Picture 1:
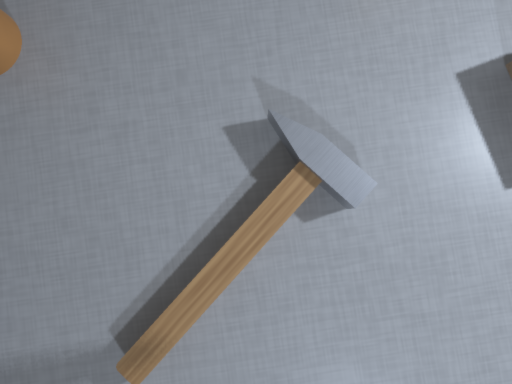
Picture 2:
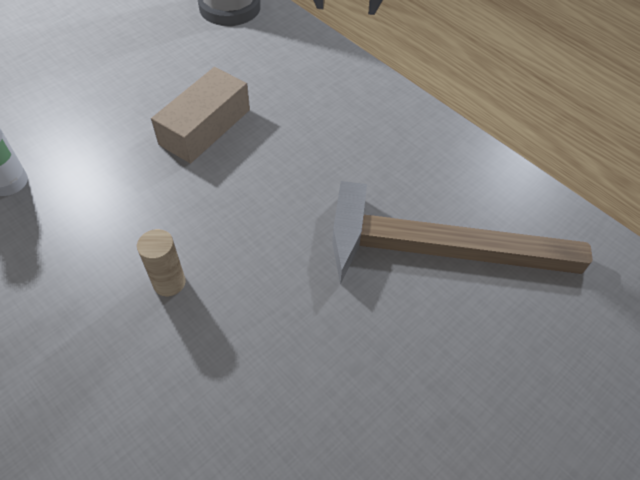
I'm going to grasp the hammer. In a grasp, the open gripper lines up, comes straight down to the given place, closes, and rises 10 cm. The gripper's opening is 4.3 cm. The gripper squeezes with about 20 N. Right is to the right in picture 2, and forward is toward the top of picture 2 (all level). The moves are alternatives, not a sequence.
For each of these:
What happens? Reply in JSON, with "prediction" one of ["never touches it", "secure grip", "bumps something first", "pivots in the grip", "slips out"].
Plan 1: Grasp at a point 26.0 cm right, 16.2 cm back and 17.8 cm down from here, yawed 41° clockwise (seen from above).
{"prediction": "slips out"}
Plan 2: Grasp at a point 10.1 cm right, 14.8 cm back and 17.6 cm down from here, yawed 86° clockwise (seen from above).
{"prediction": "pivots in the grip"}
